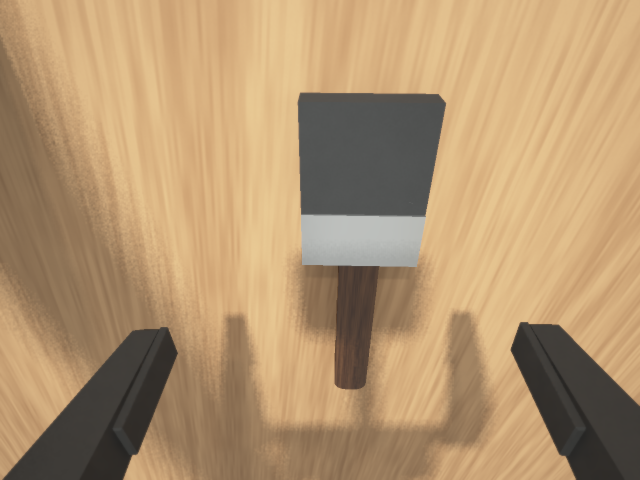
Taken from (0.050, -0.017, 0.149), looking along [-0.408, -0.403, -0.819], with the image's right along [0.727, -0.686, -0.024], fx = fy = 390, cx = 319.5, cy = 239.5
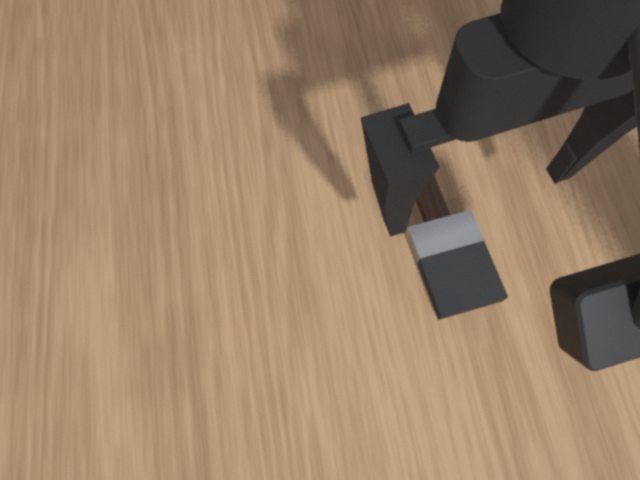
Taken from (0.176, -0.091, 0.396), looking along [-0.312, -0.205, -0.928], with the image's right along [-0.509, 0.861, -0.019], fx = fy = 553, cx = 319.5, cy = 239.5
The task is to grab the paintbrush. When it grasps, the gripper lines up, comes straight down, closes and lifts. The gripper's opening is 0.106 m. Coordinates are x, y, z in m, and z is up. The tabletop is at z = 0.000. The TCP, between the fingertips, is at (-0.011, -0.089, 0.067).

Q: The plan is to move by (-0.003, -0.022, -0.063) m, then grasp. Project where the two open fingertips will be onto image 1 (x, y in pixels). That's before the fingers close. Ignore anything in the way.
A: (253, 262) and (479, 257)

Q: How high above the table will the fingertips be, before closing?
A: 0.004 m

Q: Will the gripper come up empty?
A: No

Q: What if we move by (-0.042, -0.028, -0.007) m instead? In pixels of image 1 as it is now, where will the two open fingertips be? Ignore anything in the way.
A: (178, 407) and (443, 406)
